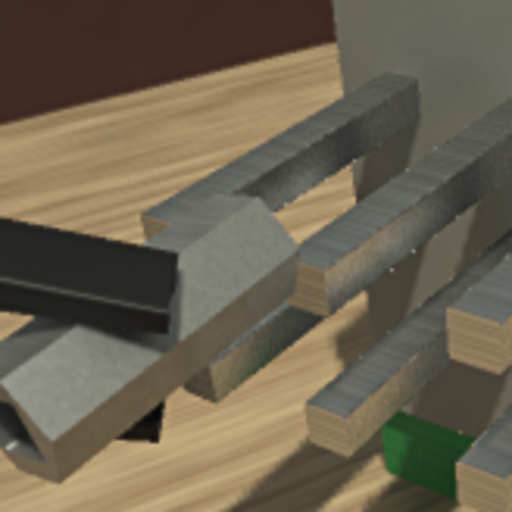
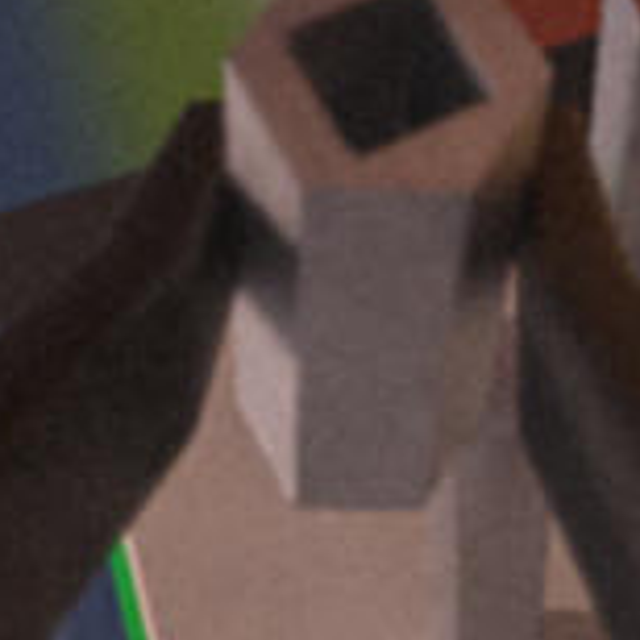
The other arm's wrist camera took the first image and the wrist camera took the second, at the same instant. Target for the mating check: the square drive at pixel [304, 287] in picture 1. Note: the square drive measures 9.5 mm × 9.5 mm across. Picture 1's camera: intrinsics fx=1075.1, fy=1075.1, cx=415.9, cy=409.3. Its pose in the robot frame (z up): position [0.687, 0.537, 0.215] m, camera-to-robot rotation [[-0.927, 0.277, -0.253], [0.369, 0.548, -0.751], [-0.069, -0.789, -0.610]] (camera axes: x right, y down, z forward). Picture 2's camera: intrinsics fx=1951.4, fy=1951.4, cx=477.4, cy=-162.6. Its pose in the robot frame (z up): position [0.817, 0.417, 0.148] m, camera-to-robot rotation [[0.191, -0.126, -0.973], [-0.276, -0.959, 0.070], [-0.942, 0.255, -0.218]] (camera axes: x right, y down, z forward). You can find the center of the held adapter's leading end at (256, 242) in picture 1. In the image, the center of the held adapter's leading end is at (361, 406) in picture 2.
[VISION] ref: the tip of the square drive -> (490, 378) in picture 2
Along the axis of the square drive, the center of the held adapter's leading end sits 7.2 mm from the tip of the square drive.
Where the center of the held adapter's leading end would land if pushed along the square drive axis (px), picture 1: (286, 223)
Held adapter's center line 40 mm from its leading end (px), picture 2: (383, 140)

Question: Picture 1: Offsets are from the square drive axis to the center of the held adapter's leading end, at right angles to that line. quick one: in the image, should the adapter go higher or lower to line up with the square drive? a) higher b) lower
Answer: b

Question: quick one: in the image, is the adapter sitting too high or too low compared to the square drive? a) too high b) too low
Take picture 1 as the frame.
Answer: a

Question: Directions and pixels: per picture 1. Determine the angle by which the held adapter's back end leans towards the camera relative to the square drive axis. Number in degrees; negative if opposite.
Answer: -3

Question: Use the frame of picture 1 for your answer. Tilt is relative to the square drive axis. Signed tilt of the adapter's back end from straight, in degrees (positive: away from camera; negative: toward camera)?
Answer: +3°
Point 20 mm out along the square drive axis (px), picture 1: (223, 347)
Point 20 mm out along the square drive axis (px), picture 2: (492, 264)

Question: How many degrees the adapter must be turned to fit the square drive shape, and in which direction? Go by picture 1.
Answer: 11° clockwise

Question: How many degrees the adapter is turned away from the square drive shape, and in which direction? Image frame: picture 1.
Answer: 11° counterclockwise

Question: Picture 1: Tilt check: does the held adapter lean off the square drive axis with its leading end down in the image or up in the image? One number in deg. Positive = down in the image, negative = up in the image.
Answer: -2

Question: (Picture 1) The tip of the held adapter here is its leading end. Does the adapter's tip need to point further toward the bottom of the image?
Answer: Yes
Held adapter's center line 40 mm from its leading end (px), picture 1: (60, 390)
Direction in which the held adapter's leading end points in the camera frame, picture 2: [-0.08, 0.64, 0.76]
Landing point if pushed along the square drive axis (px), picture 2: (365, 442)
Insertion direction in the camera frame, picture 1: [0.56, -0.54, 0.63]

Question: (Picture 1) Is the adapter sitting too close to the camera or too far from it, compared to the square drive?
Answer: Too close

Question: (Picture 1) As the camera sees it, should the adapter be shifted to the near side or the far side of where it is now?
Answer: the far side
